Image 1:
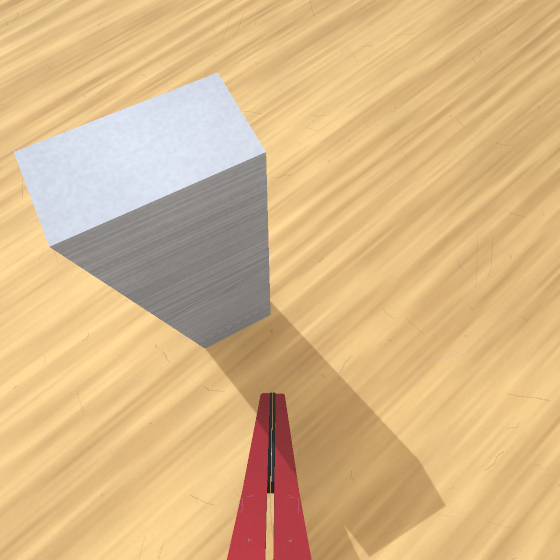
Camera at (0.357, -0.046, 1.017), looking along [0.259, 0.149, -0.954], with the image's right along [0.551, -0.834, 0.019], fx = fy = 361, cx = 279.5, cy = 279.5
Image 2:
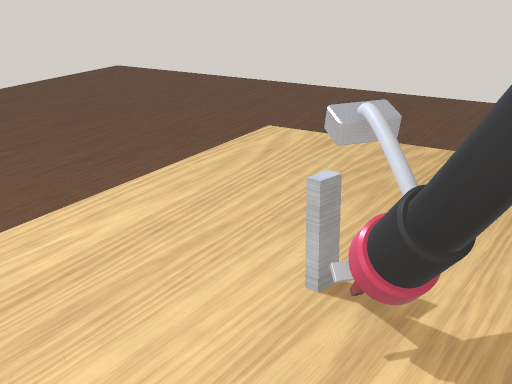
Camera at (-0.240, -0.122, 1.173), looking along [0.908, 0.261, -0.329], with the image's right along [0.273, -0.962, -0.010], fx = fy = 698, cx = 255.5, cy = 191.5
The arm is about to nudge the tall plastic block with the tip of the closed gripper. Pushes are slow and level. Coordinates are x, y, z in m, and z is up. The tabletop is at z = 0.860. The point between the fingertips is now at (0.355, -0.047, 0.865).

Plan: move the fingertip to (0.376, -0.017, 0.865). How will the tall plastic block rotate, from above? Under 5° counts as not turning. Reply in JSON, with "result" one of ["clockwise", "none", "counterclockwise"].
{"result": "counterclockwise"}

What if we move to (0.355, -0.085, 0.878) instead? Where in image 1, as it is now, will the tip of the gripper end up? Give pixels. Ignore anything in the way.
(361, 460)

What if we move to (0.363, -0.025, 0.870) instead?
(238, 349)

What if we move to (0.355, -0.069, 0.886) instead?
(326, 436)
